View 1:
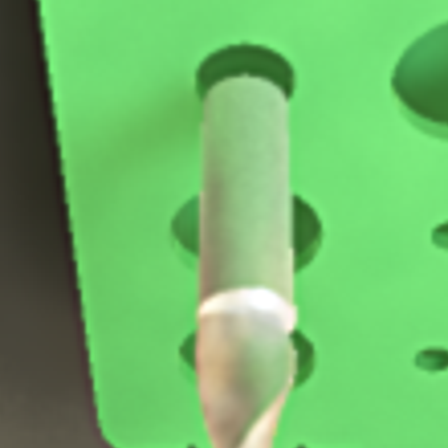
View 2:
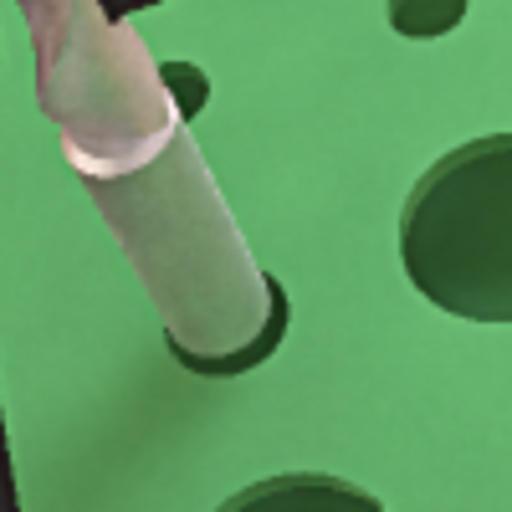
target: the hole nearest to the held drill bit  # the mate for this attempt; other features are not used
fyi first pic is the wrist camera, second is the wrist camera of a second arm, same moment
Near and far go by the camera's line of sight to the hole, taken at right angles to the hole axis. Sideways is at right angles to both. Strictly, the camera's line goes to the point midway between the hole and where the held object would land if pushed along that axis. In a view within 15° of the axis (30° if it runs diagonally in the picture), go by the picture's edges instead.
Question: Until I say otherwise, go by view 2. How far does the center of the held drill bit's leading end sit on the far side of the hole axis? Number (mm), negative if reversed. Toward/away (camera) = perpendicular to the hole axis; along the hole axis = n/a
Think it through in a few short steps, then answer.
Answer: View 2: leading end at (221, 314), hole at (226, 320)
View 1: leading end at (245, 101), hole at (245, 82)
Let g be the gap along the axis, d the offset away from view 2's camera, and s the offset to the right in view 2
s ≈ -0.2 mm
In view 2 it looks 0.8 mm out along the axis: 0.54 g + 0.84 d = 0.8
In view 1 it looks 2.5 mm out along the axis: 0.67 g - 0.72 d - 0.16 s = 2.5
Solving: g = 2.8 mm, d = -0.8 mm
Final answer: -0.8
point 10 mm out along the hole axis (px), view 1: (245, 135)
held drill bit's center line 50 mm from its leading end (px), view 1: (246, 434)
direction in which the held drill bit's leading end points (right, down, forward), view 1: [0.00, -0.69, 0.72]
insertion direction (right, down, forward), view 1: [0.00, -0.69, 0.72]
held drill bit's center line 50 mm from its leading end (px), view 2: (66, 30)
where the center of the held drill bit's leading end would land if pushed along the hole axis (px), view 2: (228, 327)
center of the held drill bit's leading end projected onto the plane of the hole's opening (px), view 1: (245, 87)
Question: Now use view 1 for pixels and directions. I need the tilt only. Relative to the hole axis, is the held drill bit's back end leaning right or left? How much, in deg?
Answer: 0°
